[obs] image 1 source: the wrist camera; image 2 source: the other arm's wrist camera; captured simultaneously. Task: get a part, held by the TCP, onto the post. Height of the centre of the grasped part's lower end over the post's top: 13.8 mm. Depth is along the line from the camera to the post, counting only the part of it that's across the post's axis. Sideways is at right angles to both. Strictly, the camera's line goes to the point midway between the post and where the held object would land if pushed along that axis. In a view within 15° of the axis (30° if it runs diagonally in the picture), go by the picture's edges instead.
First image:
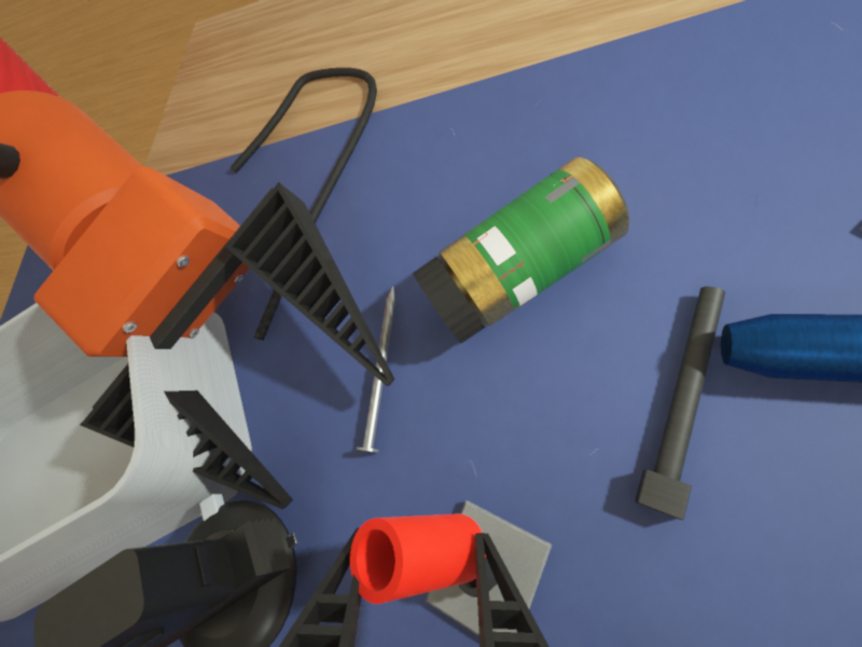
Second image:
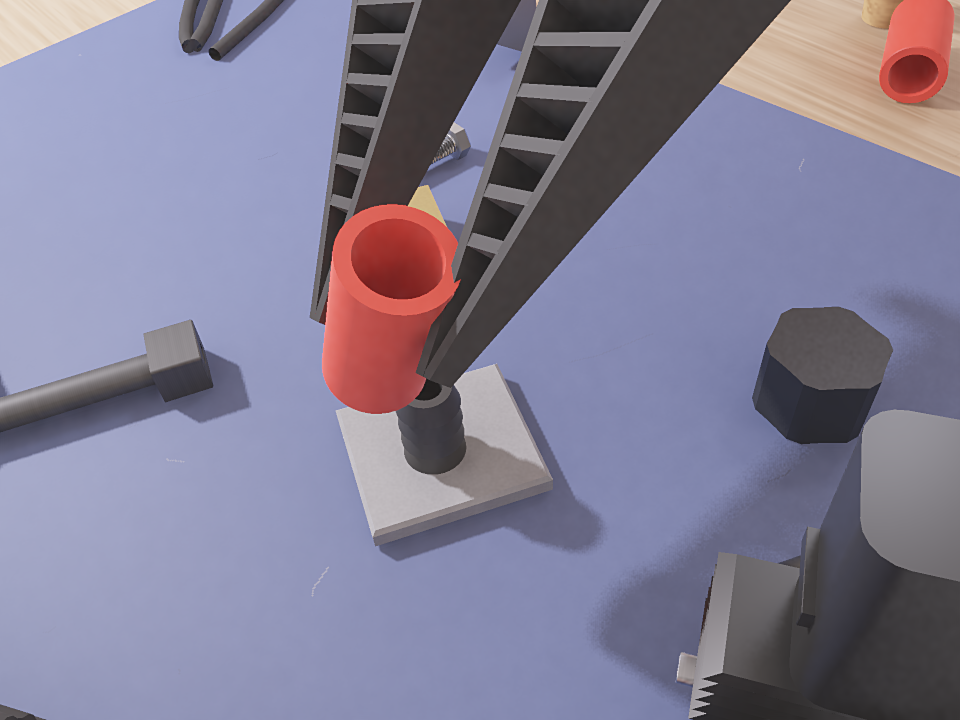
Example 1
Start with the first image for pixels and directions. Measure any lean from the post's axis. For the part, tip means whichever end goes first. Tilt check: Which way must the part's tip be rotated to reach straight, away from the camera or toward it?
The tip must be rotated 19° away from the camera.
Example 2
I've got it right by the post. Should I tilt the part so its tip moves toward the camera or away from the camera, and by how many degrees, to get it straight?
Tip away from the camera, 19°
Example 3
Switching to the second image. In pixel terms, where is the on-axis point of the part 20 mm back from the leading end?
x=387, y=310
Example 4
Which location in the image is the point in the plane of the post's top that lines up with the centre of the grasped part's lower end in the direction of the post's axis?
x=385, y=414
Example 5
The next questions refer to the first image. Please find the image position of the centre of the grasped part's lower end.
x=460, y=547
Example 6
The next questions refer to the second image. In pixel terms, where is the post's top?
x=425, y=387
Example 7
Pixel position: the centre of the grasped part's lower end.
x=375, y=366
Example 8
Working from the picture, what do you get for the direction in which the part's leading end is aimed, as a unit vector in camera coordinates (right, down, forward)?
[-0.20, 0.44, 0.87]
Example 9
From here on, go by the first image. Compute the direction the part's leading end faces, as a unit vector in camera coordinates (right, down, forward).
[0.63, 0.28, 0.72]
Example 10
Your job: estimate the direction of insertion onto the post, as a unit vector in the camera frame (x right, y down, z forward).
[0.31, 0.35, 0.89]
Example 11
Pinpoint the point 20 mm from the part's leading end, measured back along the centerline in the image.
x=416, y=553
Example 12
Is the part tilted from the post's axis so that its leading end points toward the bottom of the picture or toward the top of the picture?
Down
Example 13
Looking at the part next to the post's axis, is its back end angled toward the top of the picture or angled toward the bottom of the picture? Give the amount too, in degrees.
9 degrees up
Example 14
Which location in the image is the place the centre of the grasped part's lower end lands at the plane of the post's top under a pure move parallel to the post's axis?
x=471, y=543
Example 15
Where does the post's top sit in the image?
x=471, y=576
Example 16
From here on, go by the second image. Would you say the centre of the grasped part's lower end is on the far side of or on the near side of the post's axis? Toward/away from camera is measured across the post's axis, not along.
Near side
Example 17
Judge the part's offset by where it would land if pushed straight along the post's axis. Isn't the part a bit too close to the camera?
Yes
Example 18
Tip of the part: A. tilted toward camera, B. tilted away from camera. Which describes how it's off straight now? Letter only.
B
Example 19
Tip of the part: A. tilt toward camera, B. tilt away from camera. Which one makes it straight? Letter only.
A
